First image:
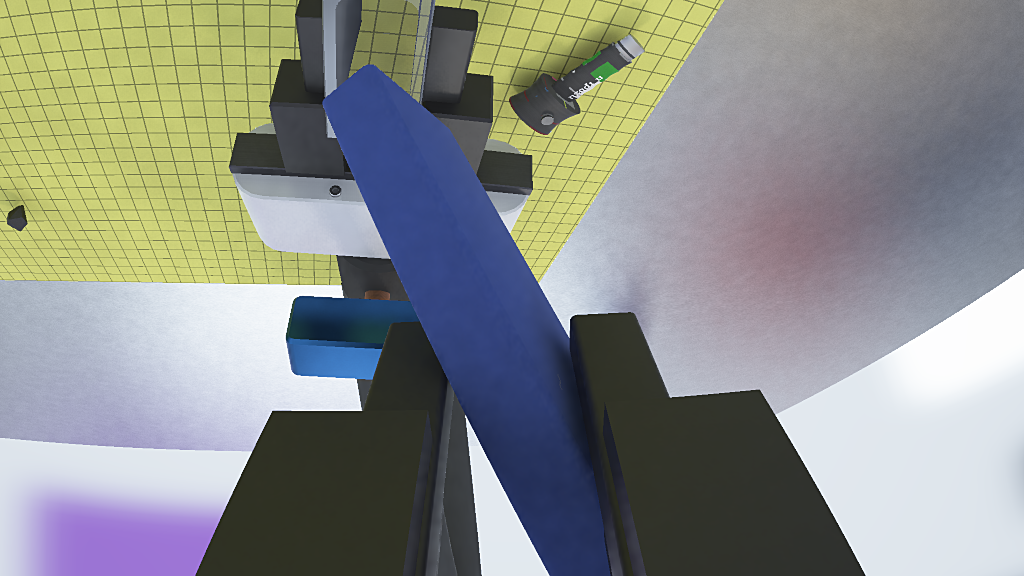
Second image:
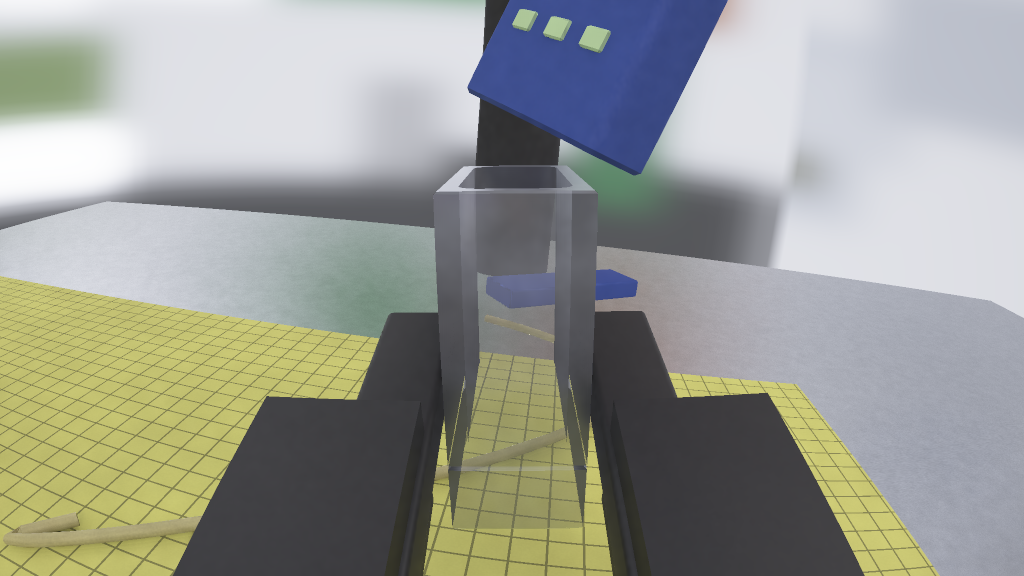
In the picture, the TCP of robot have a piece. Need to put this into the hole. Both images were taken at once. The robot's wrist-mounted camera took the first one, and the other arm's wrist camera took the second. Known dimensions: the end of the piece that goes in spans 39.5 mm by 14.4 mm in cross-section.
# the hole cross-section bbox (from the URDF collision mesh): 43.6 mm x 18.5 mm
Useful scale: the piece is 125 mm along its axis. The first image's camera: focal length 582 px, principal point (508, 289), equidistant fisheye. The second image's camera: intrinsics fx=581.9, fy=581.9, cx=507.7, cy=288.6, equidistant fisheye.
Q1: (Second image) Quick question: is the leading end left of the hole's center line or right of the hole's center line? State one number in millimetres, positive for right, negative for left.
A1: 5.5
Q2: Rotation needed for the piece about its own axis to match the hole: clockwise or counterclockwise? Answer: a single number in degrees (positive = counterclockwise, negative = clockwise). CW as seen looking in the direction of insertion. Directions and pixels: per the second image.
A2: -37
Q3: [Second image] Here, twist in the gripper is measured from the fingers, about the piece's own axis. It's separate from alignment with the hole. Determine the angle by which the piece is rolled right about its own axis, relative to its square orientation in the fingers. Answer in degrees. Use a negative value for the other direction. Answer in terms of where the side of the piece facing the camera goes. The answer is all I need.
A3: 23
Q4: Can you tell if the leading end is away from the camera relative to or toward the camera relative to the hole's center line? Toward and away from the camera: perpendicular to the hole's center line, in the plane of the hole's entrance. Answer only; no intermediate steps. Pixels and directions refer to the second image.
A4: toward
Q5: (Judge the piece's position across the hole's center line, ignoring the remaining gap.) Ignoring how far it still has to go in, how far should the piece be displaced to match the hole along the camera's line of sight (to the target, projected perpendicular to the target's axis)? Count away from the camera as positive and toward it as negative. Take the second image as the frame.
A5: +5.6 mm
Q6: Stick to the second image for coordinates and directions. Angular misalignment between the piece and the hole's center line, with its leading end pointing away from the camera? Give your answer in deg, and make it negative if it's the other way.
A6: 1
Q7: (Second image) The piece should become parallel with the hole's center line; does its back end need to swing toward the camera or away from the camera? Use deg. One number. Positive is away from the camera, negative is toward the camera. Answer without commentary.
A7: 1
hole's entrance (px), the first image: (373, 72)
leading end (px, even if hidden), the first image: (390, 116)
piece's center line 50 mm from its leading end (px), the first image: (482, 291)
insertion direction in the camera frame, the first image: [-0.03, -0.88, 0.48]
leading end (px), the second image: (544, 129)
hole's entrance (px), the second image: (515, 175)
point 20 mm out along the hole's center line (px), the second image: (514, 71)
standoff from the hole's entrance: 8.9 mm
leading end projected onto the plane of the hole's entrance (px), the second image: (544, 178)
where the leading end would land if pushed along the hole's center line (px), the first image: (394, 91)
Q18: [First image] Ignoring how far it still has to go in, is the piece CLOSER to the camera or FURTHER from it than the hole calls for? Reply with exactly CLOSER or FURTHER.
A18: FURTHER
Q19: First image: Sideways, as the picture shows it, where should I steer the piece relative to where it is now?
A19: Further left
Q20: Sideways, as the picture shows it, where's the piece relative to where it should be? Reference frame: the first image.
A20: Too far right
